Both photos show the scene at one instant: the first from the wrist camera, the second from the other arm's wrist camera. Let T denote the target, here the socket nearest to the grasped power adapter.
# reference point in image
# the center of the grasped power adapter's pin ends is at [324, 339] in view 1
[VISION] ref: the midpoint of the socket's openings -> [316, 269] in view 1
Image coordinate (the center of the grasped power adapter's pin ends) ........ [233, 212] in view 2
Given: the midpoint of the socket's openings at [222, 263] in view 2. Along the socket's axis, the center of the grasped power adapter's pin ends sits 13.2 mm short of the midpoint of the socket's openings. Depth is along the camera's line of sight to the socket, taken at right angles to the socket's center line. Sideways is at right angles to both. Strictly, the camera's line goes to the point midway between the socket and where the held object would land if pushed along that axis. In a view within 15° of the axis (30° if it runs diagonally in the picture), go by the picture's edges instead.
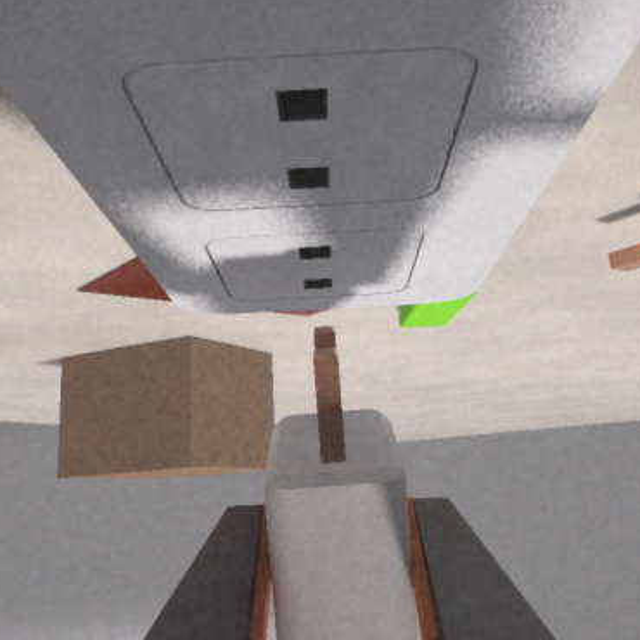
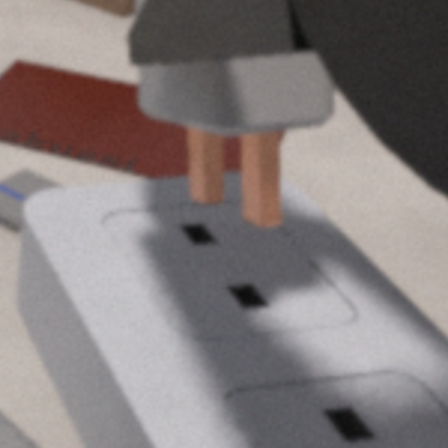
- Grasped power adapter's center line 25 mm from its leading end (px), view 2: [229, 80]
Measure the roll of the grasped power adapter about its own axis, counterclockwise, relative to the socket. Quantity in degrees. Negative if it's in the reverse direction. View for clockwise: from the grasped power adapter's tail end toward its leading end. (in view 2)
0
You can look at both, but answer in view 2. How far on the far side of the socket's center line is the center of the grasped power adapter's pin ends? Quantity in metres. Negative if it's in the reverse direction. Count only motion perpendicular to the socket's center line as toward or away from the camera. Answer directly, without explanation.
-0.0021
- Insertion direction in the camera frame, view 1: [-0.05, -0.95, 0.30]
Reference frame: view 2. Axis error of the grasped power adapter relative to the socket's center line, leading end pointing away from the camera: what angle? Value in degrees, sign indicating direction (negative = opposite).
-17
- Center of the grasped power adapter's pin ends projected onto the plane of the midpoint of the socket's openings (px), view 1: [320, 266]
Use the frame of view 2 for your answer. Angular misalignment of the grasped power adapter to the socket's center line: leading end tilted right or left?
Right
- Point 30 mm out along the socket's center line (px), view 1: [325, 438]
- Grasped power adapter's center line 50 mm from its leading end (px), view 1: [345, 617]
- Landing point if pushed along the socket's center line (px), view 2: [222, 269]
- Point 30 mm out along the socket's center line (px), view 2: [247, 128]
